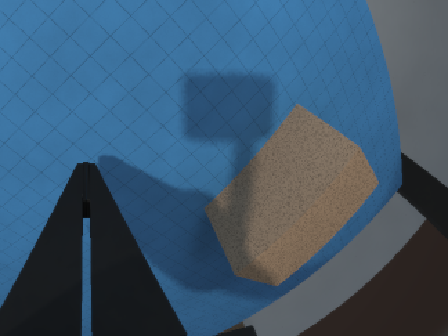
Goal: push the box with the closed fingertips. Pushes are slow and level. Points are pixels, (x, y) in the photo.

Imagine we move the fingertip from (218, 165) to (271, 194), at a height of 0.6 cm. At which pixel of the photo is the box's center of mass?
(293, 200)

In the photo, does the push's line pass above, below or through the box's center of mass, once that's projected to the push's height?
Below it

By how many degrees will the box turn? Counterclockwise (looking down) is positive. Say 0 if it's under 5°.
37
